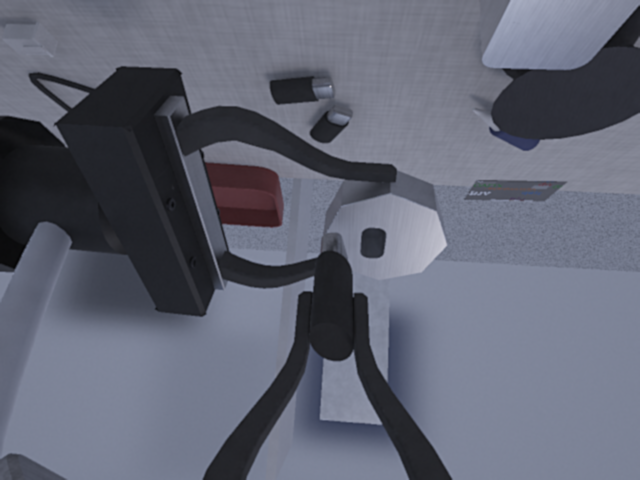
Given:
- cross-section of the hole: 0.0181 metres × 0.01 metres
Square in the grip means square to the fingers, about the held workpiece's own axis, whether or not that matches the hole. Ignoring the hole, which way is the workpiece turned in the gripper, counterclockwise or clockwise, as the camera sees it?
It's turned counterclockwise in the gripper.
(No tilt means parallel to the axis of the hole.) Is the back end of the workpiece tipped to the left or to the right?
right
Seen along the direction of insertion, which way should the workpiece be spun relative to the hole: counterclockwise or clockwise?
It should be spun clockwise.
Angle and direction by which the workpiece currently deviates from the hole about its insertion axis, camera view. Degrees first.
13° counterclockwise
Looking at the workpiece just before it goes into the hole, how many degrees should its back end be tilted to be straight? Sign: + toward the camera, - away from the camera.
-3°
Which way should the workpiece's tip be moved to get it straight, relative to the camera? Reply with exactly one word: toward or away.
toward
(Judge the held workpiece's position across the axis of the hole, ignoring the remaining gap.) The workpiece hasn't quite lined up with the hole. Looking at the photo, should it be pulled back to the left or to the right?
It should be pulled back to the right.
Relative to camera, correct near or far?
Far
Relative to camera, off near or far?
Near
